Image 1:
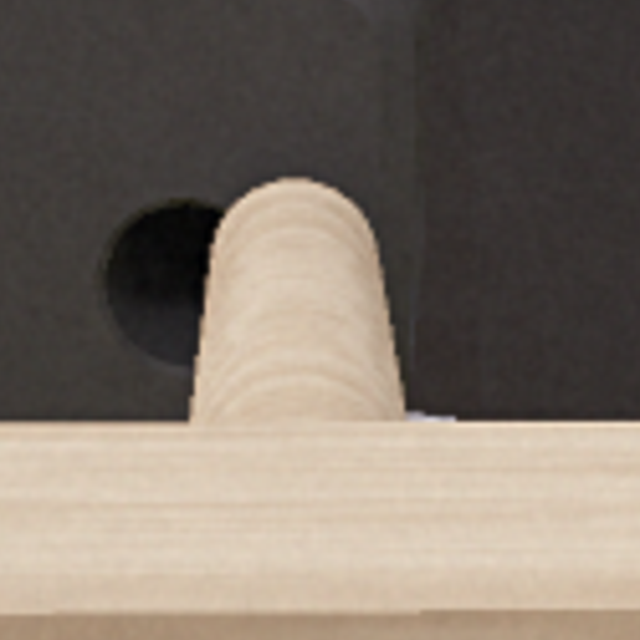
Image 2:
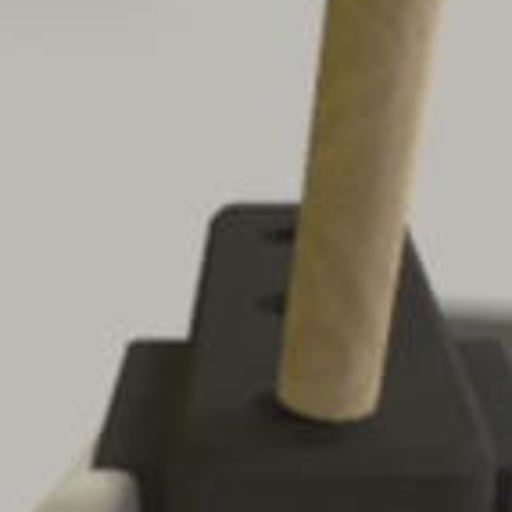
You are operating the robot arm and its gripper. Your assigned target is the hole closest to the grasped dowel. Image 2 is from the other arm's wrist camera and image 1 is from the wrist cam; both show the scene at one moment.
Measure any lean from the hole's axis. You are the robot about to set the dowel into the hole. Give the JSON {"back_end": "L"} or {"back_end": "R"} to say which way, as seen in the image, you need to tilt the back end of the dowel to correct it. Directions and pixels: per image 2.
{"back_end": "L"}
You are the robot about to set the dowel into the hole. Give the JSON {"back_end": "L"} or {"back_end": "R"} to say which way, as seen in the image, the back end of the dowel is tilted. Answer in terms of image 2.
{"back_end": "R"}
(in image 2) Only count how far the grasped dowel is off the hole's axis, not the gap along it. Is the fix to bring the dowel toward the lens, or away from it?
Away from the lens, 6 mm.
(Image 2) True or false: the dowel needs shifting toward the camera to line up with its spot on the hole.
False
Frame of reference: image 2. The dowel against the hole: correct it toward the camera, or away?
away
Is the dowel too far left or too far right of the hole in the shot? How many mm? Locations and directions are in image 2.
Right, 3 mm
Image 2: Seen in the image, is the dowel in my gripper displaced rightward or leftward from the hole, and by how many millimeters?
Rightward, 3 mm
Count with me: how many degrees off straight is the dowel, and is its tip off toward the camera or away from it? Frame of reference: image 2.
5 degrees, away from the camera.
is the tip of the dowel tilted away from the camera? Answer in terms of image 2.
yes
